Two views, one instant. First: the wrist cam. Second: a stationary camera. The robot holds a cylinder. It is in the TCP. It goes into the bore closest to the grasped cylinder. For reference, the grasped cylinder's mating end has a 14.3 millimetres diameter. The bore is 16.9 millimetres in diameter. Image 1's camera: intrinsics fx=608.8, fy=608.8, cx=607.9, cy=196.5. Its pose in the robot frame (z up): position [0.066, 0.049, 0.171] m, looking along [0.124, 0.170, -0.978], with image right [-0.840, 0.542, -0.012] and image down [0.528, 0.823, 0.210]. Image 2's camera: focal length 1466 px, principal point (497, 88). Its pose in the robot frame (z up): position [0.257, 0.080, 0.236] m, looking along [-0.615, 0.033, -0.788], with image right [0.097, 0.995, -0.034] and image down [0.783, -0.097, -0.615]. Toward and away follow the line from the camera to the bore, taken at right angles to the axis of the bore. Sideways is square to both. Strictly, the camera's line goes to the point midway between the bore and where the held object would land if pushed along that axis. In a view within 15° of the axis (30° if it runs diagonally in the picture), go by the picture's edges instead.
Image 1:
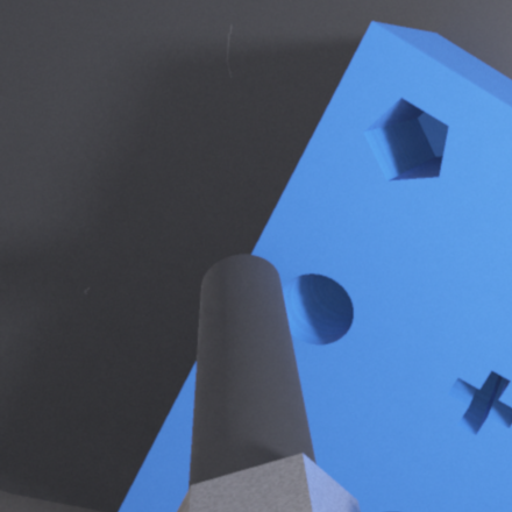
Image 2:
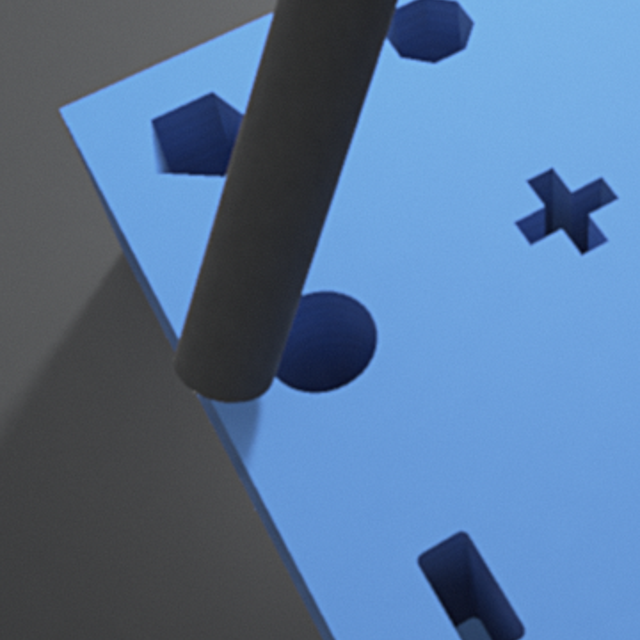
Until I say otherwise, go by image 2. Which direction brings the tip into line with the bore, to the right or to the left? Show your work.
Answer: Tip at (222, 373), bore at (320, 340)
Gap along the axis ≈ 4.9 mm
Pushed straight in, it lands at (228, 389)
Its miss has a component of 102.3 px to the left
Scale that way ≈ 7.02 px/mm
Offset = 102.3 / 7.02 = 14.6 mm
Answer: right
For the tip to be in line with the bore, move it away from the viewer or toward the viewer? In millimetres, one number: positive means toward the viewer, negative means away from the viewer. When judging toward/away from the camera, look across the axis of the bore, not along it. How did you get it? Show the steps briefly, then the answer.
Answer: Image 2: tip at (222, 373), bore at (320, 340)
Image 1: tip at (242, 284), bore at (316, 309)
Let g be the gap along the axis, d the offset away from image 2's camera, and s the offset to the right in image 2
s ≈ -14.6 mm
In image 2 it looks -0.5 mm out along the axis: 0.49 g + 0.87 d + 0.06 s = -0.5
In image 1 it looks 6.9 mm out along the axis: 0.56 g - 0.82 d - 0.15 s = 6.9
Solving: g = 5.0 mm, d = -2.4 mm
Answer: -2.4
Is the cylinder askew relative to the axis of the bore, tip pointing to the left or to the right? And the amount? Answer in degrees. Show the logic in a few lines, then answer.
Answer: Tip at (222, 373)
50 mm back along its center line: (315, 70)
If it were straight, that would be at (143, 171)
The difference has a component of 198.0 px to the right
At about 8.42 px/mm, that's 198.0 / 8.42 = 23.5 mm
Its tail end leans asin(23.5 / 50) = 28° that way, so its tip points to the left
Answer: 28° left
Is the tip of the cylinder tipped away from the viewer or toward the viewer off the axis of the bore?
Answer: toward
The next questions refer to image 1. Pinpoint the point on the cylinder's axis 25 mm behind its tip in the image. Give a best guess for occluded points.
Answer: (245, 341)
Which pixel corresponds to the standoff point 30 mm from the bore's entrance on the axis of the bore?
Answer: (232, 377)
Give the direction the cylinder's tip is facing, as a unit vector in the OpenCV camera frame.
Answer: [-0.51, -0.29, 0.81]
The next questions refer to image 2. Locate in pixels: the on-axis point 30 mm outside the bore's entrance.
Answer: (290, 230)
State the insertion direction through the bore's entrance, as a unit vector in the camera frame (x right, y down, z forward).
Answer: [0.03, 0.61, 0.79]
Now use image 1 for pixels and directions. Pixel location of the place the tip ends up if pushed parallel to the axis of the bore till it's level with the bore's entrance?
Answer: (255, 276)
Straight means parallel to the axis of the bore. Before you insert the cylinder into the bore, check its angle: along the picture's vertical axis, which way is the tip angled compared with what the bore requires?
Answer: Up
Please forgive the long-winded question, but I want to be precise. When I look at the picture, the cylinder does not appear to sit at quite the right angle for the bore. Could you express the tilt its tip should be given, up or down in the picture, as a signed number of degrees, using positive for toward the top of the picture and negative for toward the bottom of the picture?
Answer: -23°
